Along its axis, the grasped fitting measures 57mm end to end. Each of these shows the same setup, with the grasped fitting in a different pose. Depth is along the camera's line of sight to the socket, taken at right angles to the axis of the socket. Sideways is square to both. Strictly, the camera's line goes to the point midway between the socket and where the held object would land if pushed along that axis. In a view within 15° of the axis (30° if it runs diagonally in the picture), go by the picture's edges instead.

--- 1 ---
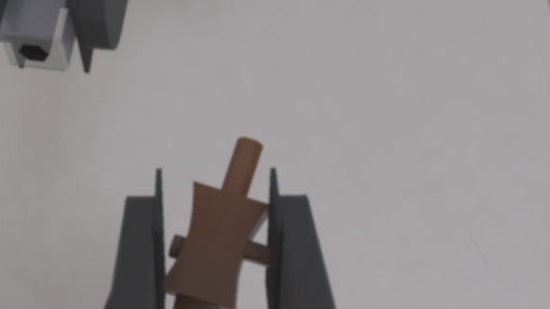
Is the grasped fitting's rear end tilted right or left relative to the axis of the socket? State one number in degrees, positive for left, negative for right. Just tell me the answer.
8.2
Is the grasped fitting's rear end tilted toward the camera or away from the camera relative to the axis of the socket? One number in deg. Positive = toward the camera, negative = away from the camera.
-15.8
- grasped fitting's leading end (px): (250, 141)
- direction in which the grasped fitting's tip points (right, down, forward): [0.31, -0.94, 0.14]

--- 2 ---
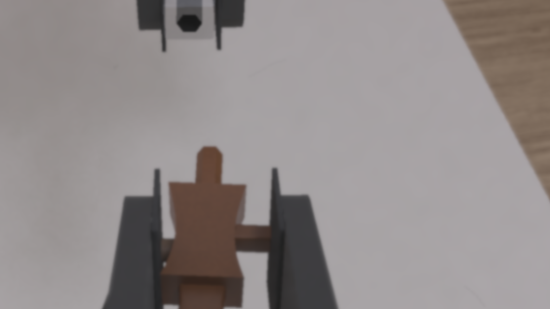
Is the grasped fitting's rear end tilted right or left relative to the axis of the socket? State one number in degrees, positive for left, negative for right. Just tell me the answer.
3.3
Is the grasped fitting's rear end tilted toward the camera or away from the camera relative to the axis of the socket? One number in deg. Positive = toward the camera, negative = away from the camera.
0.0
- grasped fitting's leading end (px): (209, 153)
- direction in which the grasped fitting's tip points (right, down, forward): [0.04, -0.83, 0.56]

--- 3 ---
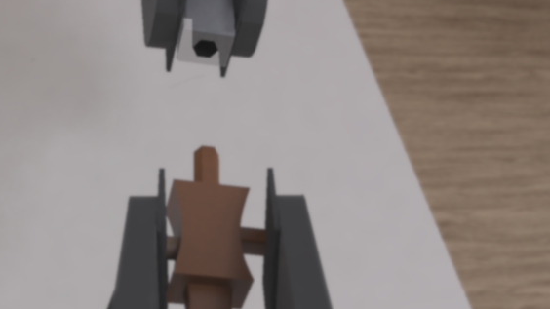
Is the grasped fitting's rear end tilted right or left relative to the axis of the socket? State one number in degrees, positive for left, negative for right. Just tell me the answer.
0.1
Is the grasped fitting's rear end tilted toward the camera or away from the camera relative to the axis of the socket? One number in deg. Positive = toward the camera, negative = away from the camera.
-0.2
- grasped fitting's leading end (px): (206, 152)
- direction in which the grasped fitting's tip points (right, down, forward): [-0.02, -0.83, 0.56]

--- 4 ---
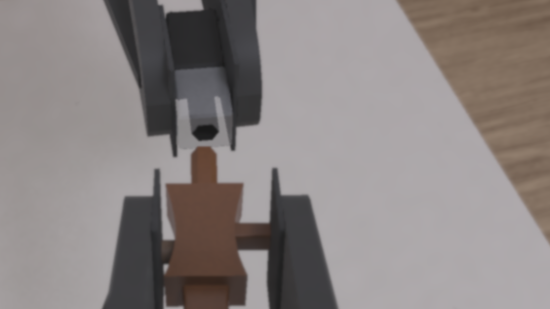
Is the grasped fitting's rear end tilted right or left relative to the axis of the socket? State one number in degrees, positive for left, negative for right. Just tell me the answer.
5.2
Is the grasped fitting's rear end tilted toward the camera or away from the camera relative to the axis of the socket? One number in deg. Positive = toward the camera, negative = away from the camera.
1.1
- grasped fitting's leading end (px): (203, 153)
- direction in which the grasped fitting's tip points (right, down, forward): [-0.02, -0.83, 0.56]

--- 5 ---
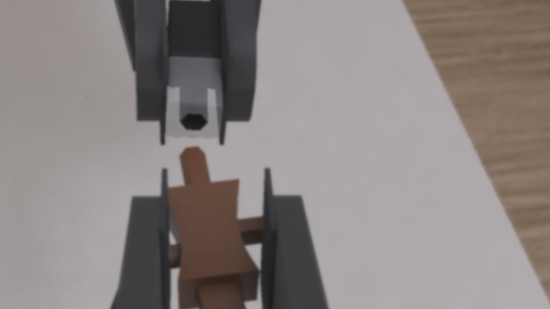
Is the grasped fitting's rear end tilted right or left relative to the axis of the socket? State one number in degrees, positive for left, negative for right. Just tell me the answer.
-8.3
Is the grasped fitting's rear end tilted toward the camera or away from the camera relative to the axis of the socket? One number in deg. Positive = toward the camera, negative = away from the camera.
-0.2
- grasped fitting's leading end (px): (191, 153)
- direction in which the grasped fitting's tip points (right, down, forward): [-0.17, -0.82, 0.55]

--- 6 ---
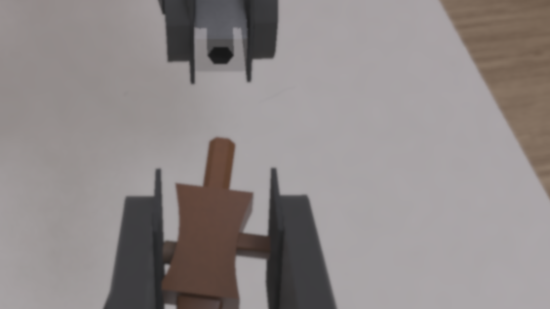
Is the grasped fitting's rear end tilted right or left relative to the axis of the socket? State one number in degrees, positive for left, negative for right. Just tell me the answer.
9.0
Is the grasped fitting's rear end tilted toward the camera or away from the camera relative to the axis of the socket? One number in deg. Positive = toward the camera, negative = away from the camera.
-17.2
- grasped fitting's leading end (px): (222, 142)
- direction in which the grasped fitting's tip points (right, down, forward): [0.13, -0.94, 0.31]

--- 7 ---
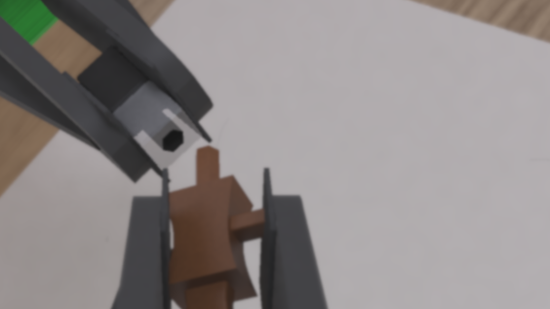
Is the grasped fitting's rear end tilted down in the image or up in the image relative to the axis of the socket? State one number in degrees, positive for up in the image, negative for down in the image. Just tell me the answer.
-33.5
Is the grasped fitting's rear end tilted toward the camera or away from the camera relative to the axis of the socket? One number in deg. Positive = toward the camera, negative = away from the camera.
5.6
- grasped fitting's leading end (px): (207, 153)
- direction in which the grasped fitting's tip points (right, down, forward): [-0.02, -0.83, 0.56]
